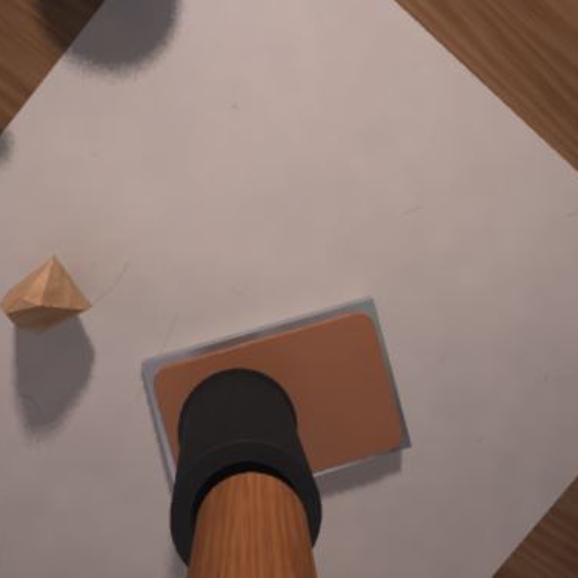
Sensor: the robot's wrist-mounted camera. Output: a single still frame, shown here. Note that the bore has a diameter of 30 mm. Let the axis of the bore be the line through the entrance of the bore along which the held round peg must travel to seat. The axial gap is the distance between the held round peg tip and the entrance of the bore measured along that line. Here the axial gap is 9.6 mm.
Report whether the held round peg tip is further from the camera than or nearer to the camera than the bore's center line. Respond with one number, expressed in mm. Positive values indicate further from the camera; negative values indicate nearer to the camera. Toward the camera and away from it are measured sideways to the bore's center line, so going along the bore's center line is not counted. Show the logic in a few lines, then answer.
Leading end at [251, 528], bore at [246, 516]
Gap along the axis ≈ 9.6 mm
Pushed straight in, it lands at [249, 506]
Its miss has a component of 10.2 px nearer to the camera
Scale that way ≈ 3.68 px/mm
Offset = 10.2 / 3.68 = 2.8 mm
Answer: -2.8
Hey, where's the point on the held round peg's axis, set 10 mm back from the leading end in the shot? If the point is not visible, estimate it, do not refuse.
[251, 555]
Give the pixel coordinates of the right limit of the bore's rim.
[301, 508]
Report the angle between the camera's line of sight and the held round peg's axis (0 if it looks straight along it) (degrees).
32°
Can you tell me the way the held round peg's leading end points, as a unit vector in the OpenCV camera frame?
[0.00, 0.00, 1.00]
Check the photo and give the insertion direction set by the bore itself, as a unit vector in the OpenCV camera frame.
[-0.07, -0.01, 1.00]
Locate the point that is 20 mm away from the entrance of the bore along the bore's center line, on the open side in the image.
[251, 569]
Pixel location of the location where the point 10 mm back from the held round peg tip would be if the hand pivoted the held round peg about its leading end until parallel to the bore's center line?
[254, 556]
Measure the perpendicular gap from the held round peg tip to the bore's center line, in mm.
3.0 mm
